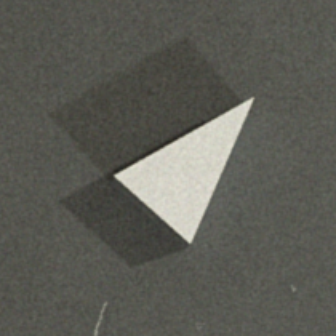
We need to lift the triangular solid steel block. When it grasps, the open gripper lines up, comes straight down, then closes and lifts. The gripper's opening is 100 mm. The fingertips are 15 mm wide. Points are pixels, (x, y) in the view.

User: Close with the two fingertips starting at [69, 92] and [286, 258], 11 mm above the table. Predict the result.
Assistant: It's held firmly, and lifts cleanly.
